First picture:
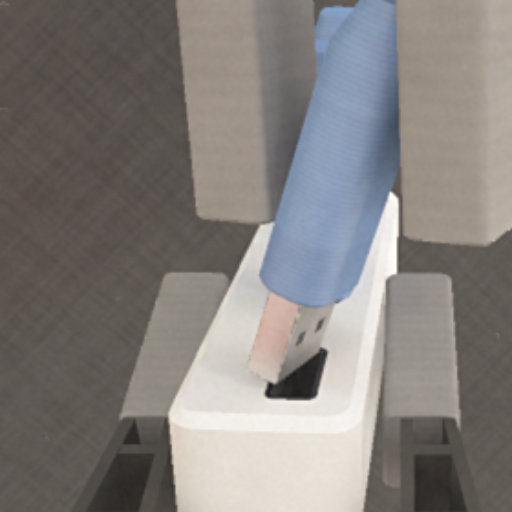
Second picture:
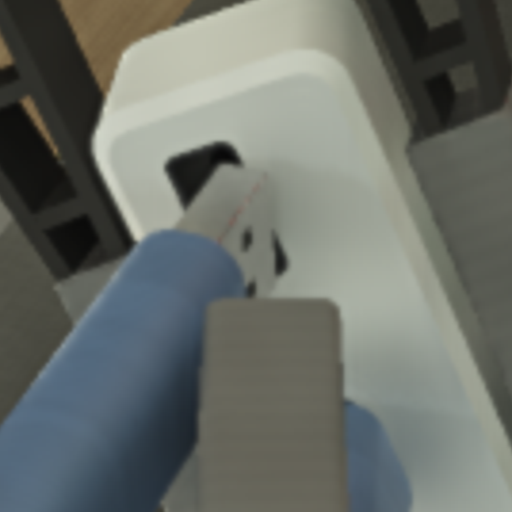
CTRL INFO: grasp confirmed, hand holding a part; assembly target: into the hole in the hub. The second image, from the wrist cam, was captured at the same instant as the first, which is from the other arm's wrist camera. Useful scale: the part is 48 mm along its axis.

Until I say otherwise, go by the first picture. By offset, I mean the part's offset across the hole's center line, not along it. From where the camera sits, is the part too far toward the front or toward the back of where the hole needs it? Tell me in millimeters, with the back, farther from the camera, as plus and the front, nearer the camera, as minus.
+1.0 mm

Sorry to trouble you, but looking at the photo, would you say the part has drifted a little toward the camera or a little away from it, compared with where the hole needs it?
away

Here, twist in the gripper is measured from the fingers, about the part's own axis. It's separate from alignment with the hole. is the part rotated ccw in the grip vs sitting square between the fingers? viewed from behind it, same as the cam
yes

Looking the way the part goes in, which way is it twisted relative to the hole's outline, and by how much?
Clockwise, 21°

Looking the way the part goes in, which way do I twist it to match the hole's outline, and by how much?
Counterclockwise, 21°

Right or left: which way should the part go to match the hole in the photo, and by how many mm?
Right, 1.7 mm

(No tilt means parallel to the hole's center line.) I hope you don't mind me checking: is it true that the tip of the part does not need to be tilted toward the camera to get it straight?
No

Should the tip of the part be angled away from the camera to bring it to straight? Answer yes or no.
no

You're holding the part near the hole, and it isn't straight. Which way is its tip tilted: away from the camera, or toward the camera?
away

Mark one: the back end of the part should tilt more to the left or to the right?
left

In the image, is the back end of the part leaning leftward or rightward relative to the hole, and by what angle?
Rightward, 17°

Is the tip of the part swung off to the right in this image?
No.
